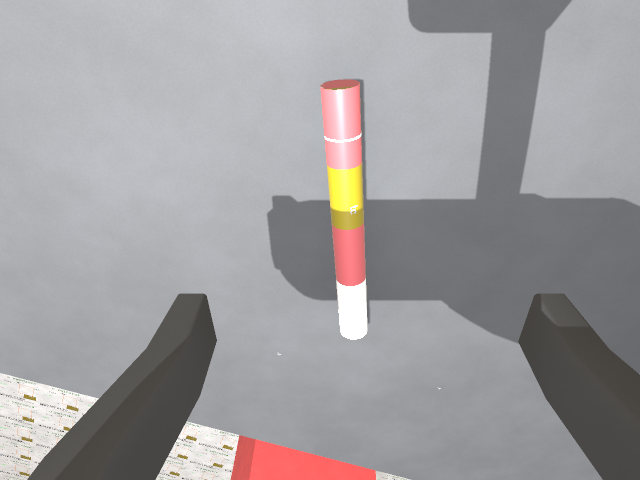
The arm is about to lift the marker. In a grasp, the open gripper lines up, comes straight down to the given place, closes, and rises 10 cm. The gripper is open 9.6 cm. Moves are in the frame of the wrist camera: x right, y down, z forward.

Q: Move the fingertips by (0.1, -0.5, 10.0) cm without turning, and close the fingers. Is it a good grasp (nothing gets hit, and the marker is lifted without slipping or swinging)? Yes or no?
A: Yes

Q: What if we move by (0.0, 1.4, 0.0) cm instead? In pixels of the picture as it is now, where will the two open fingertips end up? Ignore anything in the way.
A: (212, 362) and (525, 364)

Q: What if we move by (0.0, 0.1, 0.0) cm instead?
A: (212, 321) and (525, 322)
